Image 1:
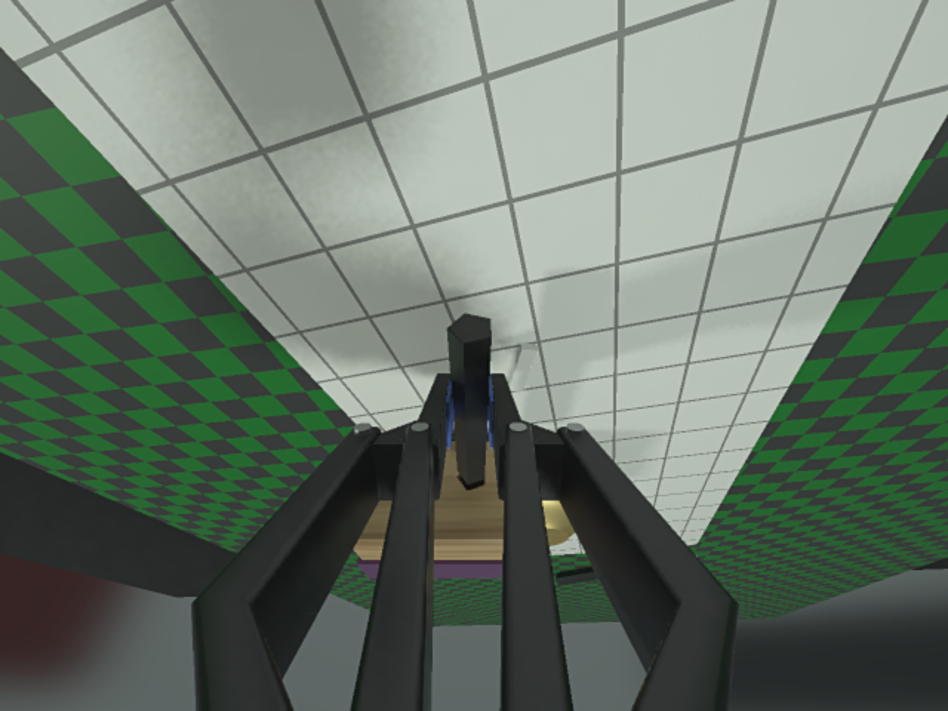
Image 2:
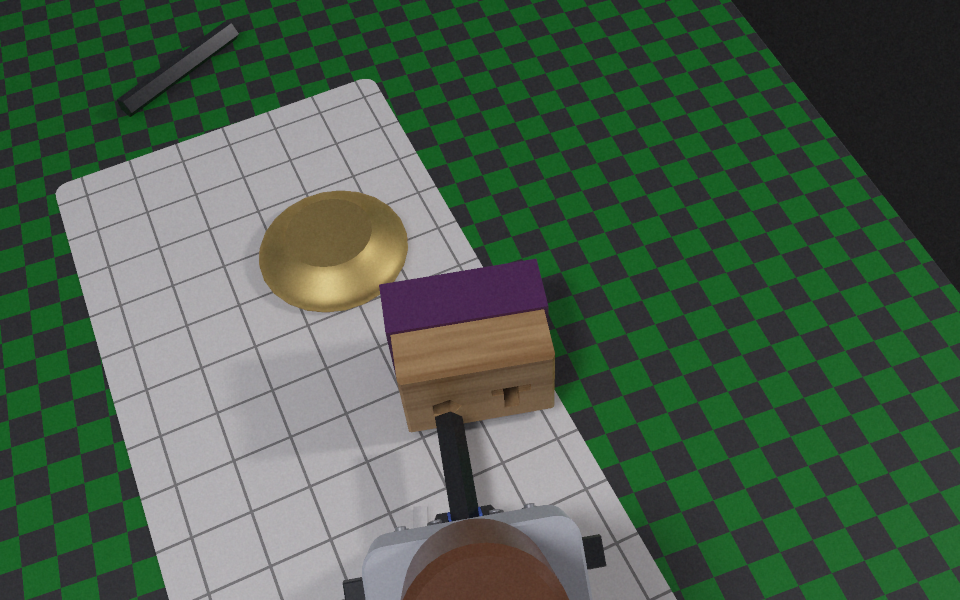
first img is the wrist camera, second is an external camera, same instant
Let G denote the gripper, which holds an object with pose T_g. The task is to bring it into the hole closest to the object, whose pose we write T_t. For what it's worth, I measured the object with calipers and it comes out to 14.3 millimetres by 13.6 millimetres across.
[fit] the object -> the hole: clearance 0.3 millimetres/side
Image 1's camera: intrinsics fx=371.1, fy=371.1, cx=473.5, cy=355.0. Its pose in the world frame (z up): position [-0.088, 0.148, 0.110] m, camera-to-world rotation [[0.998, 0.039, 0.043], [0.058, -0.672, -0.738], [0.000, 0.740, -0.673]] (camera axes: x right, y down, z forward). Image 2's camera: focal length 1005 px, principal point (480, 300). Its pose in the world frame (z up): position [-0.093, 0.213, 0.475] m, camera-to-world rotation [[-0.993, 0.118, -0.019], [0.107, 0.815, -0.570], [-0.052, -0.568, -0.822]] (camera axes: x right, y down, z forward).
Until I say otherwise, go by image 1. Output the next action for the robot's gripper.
It's lined up and straight, so slide it straight in.
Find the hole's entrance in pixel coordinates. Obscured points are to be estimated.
(472, 475)
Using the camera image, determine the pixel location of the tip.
(472, 470)
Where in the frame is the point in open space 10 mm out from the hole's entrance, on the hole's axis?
(472, 467)
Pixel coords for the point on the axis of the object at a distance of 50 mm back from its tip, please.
(471, 414)
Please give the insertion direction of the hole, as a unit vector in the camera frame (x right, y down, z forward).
[0.00, 0.67, 0.74]
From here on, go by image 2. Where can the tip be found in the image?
(447, 418)
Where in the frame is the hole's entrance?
(446, 408)
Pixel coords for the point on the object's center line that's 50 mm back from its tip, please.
(463, 511)
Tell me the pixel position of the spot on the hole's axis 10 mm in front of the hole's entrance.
(448, 425)
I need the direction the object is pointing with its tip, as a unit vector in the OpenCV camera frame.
[-0.17, -0.81, 0.56]
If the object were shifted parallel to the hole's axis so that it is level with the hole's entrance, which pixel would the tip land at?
(445, 408)
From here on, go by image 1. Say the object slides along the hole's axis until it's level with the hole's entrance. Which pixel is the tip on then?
(472, 475)
